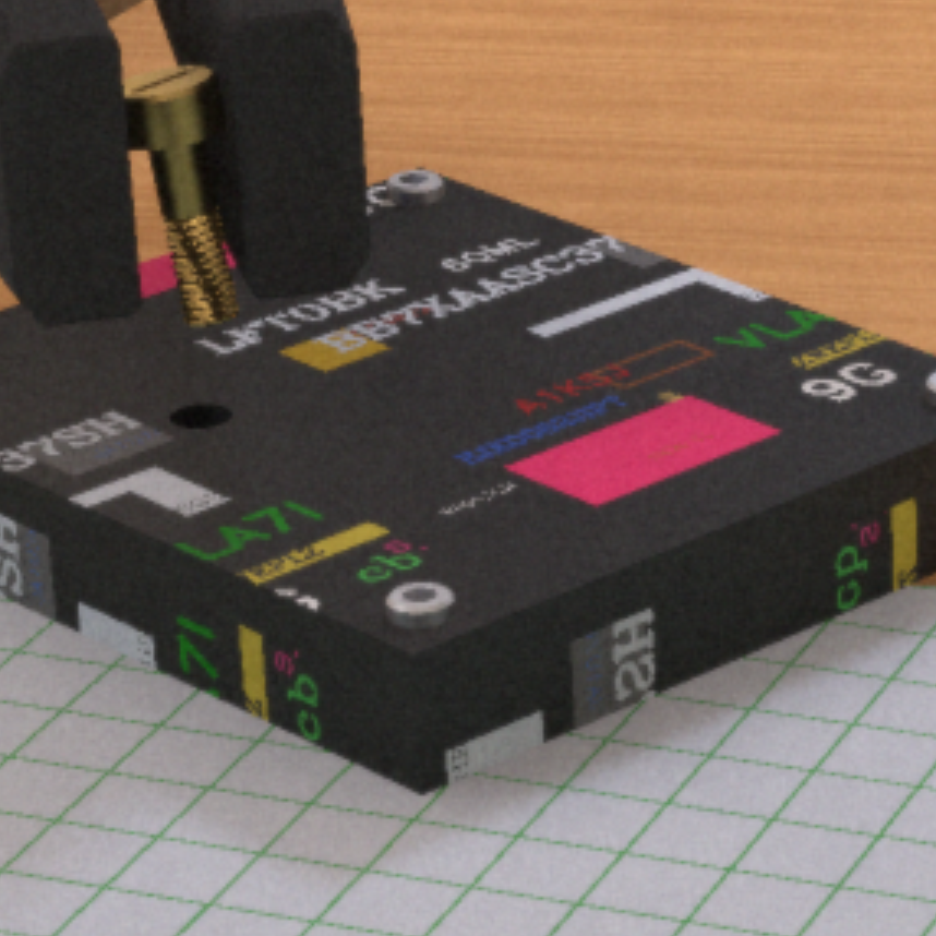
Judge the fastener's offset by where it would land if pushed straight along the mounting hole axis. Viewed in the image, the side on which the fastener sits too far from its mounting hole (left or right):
Right
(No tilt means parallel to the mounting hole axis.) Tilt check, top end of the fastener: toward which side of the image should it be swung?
Right
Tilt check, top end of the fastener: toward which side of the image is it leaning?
Left
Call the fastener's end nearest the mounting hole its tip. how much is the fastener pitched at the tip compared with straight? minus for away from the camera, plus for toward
+5°
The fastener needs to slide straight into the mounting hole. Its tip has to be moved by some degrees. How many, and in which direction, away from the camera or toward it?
5 degrees, away from the camera.
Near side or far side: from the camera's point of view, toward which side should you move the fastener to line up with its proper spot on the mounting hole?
Far side
